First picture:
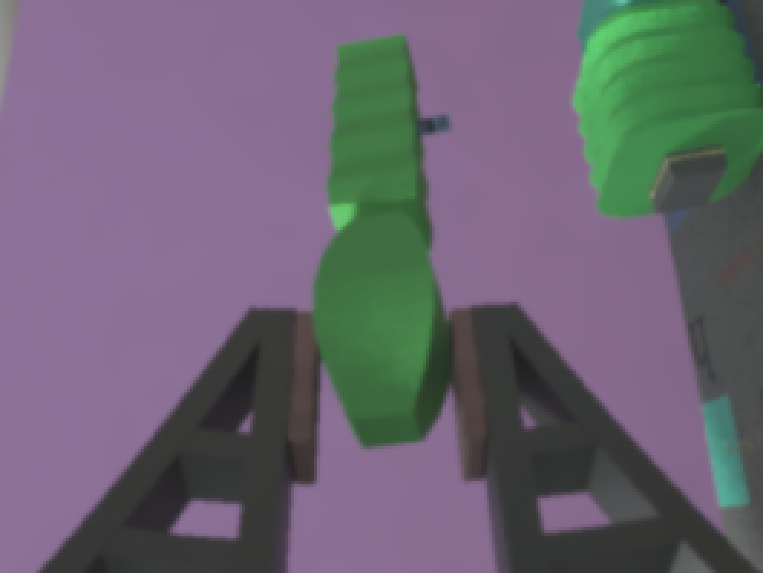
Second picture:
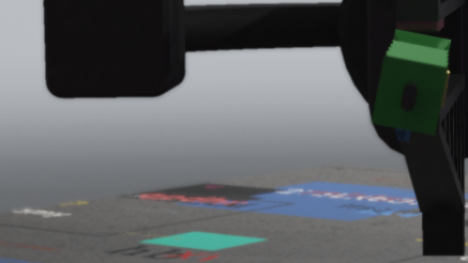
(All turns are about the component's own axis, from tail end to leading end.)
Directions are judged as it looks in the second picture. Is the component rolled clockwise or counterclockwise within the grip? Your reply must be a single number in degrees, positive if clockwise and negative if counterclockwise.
11.4
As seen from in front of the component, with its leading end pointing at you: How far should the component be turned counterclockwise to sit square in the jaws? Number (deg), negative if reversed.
11.4
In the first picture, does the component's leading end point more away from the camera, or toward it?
Away
